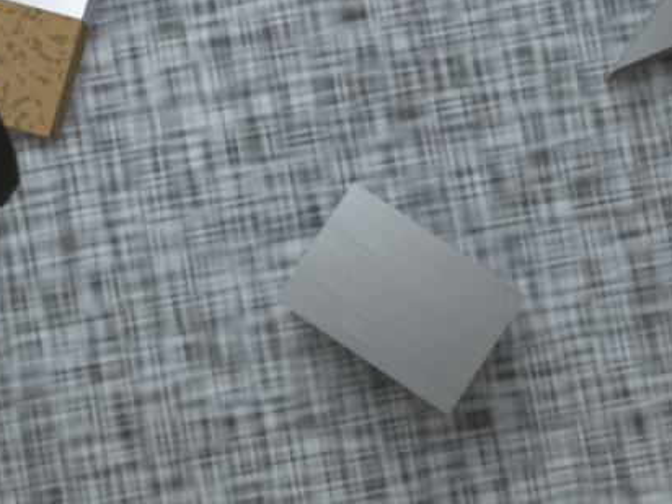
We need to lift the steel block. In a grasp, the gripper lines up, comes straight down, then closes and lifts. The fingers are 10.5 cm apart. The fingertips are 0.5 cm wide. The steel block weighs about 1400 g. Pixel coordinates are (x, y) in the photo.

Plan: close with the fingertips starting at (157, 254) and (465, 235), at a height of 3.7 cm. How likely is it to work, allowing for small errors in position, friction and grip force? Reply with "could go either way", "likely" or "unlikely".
unlikely
